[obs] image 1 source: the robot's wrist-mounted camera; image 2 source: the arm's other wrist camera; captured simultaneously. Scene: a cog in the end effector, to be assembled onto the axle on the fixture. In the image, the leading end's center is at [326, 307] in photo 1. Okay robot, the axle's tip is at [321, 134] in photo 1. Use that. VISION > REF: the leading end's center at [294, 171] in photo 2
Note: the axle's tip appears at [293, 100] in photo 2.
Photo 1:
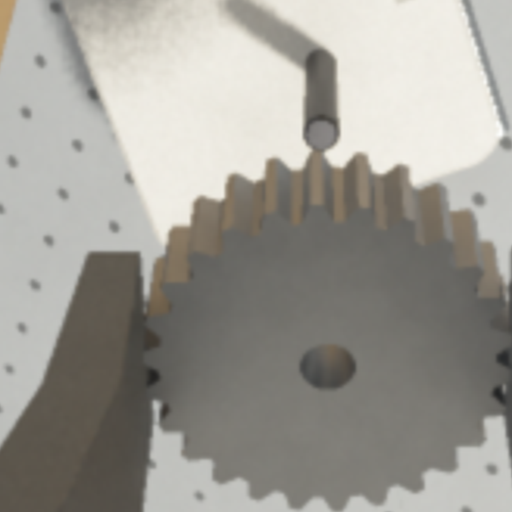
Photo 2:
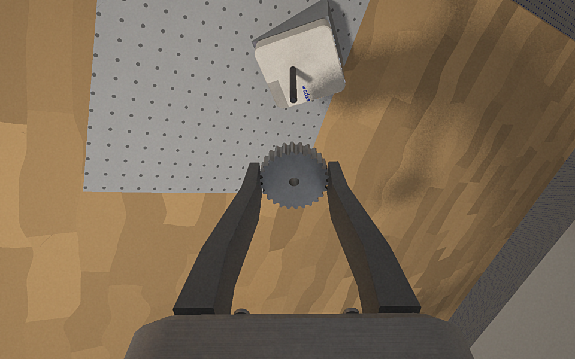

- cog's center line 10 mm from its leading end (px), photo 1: [327, 356]
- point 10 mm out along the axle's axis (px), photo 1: [321, 152]
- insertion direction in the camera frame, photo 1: [0.01, -0.36, 0.93]
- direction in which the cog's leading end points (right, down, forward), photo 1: [0.01, -0.55, 0.83]
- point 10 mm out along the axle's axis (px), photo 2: [293, 108]
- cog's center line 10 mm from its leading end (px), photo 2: [294, 180]
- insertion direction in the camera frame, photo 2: [0.00, -0.72, 0.69]
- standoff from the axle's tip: 76.7 mm
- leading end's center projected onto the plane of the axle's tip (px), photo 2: [292, 100]
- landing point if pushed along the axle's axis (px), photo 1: [324, 133]
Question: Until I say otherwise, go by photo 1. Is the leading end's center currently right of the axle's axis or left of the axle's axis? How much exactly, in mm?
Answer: right, 0.5 mm
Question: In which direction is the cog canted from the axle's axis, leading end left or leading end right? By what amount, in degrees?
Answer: left, 0.1°
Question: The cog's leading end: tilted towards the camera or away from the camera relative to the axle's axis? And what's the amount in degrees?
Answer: towards, 12.4°
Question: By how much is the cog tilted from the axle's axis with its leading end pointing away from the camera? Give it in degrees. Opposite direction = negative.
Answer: -12.4
